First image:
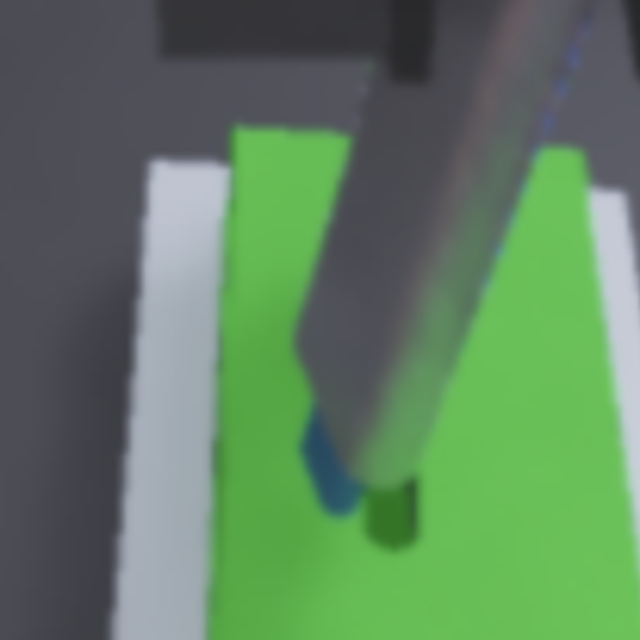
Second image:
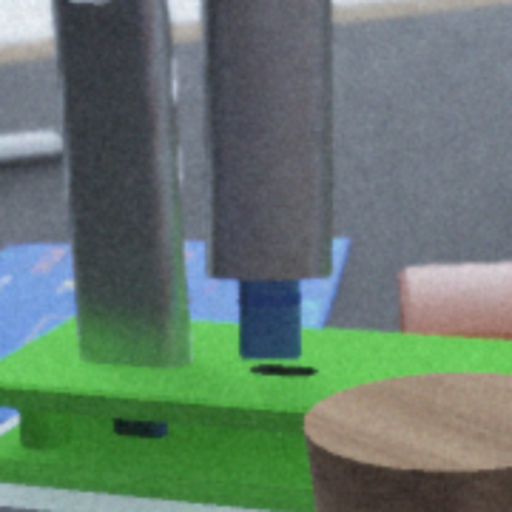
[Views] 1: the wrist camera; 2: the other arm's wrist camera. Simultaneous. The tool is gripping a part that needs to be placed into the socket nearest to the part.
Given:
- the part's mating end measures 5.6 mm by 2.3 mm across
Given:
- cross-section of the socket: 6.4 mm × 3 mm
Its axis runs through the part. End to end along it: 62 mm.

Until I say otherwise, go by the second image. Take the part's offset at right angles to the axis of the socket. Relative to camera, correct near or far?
Far
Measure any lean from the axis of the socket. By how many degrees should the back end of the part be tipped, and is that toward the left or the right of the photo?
2°, toward the left.
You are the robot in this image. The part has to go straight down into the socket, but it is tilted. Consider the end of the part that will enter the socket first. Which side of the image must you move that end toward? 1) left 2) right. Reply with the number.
2
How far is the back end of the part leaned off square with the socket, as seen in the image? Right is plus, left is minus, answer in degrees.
2°
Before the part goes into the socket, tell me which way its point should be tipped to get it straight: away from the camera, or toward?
Away
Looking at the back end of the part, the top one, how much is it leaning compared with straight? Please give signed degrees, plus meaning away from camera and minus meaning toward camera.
+5°
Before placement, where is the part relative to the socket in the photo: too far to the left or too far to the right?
It's too far to the left.
